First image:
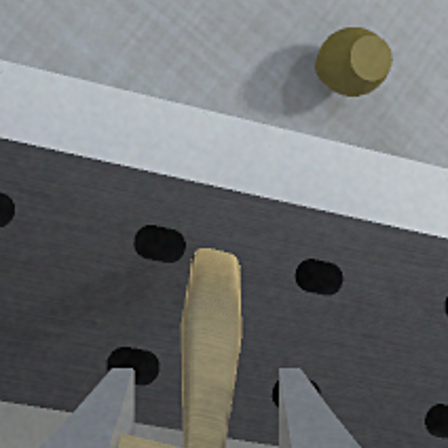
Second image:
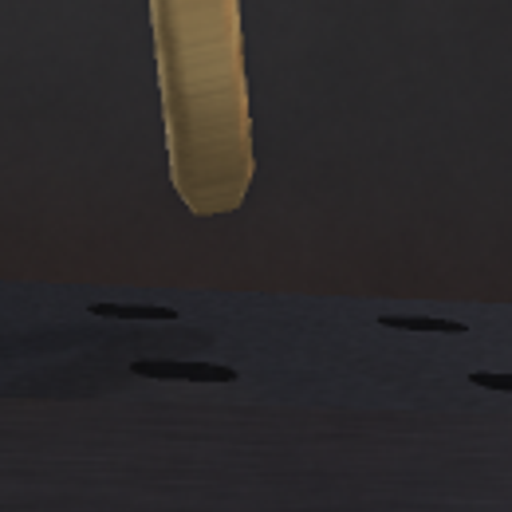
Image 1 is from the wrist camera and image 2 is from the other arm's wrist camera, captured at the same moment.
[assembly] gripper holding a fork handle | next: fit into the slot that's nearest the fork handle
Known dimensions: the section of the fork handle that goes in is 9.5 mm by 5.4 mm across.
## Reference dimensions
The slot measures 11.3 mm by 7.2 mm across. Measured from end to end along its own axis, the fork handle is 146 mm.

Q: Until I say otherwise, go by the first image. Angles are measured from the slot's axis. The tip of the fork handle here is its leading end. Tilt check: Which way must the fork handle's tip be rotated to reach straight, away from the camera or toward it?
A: The tip must be rotated 15° toward the camera.
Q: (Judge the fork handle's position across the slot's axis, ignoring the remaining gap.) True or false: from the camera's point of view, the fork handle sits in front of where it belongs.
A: False
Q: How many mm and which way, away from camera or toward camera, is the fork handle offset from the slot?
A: 9 mm away from the camera.
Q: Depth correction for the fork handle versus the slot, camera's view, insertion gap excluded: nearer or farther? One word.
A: nearer
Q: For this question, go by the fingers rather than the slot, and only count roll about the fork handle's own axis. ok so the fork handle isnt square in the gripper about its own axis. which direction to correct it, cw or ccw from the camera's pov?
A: ccw
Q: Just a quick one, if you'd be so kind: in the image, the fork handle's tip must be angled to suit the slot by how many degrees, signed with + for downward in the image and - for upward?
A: +11°
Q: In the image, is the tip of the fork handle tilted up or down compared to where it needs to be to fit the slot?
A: up
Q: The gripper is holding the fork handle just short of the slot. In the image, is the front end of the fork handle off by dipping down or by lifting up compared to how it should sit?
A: up
